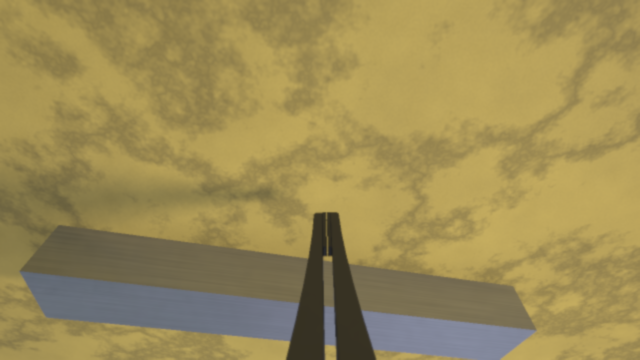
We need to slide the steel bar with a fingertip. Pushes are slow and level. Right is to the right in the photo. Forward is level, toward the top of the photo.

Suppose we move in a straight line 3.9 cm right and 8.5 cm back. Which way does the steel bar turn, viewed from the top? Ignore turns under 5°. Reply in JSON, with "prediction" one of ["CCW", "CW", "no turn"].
{"prediction": "CW"}

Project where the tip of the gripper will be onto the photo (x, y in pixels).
[392, 320]

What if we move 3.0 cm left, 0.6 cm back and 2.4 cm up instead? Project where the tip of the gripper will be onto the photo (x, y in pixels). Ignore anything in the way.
[245, 273]

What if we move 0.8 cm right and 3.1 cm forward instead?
[348, 154]
